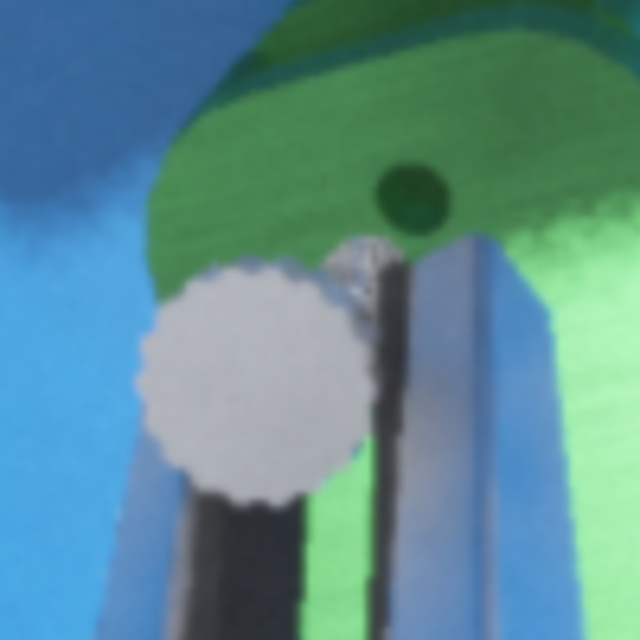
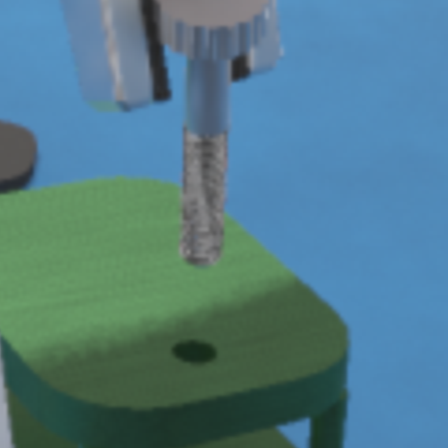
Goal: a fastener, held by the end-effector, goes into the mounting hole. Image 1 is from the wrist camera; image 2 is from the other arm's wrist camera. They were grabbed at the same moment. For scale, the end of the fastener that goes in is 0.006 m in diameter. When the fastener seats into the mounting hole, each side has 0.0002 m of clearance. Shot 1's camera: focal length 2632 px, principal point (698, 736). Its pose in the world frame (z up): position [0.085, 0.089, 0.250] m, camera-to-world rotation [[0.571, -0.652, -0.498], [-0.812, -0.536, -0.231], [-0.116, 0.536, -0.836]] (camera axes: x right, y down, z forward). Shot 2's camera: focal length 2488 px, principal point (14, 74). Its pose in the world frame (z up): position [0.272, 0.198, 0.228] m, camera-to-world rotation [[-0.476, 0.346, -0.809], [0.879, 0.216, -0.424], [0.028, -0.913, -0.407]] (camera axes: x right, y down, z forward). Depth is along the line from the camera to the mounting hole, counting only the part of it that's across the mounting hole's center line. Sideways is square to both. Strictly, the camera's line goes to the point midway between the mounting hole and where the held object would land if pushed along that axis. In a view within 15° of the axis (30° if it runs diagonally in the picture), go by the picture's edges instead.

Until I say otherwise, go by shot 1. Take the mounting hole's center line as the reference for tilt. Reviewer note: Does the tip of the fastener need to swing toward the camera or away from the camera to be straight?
The tip needs to swing 14° toward the camera.
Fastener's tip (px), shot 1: (371, 274)
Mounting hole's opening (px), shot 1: (413, 199)
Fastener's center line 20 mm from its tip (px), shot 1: (325, 319)
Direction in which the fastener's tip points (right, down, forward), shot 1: [0.04, -0.32, 0.95]
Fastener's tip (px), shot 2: (201, 253)
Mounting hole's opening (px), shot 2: (194, 351)
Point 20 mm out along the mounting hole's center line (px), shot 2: (203, 223)
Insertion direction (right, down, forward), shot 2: [-0.03, 0.91, 0.41]
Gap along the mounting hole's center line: 15.5 mm
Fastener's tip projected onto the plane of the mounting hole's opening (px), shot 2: (194, 352)
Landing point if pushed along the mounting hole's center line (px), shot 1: (413, 199)
